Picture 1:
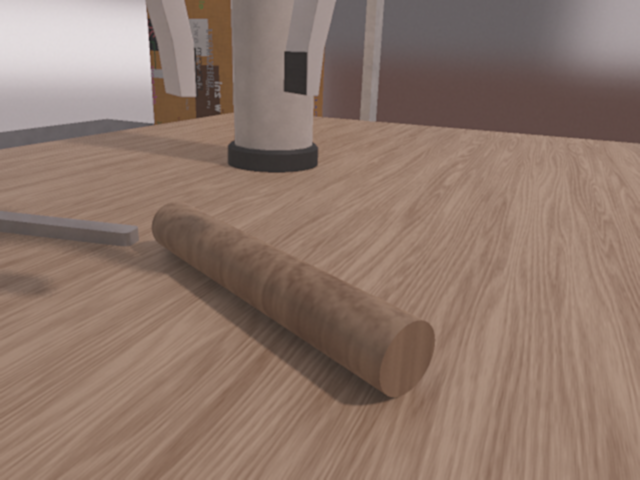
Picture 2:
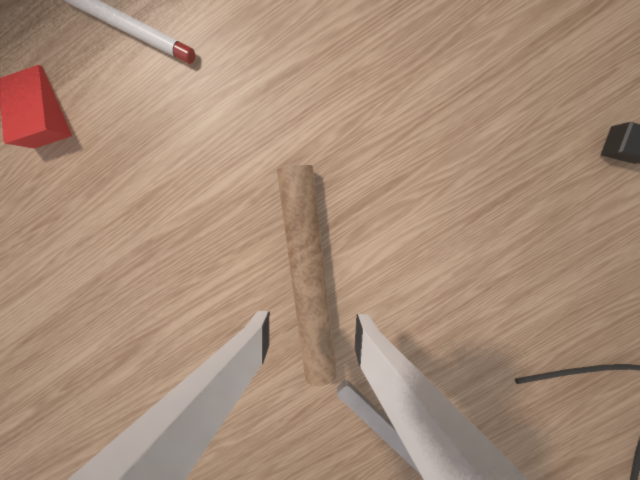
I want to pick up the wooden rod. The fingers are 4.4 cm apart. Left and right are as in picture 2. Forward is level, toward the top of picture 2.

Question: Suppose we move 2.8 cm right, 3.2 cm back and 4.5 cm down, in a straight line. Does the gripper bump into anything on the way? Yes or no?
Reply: No

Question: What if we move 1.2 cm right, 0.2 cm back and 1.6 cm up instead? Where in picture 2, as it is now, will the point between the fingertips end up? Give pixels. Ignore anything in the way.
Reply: (338, 351)

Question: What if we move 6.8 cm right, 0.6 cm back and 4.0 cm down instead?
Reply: (416, 309)
